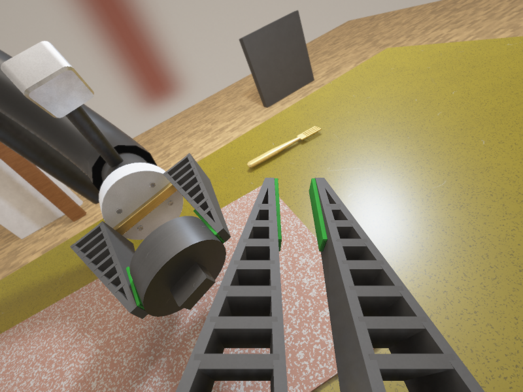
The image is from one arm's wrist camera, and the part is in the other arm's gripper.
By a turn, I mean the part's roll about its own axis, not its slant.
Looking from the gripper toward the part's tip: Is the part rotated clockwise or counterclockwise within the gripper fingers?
clockwise
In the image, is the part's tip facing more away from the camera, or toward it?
toward
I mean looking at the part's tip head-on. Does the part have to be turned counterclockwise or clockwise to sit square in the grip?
clockwise
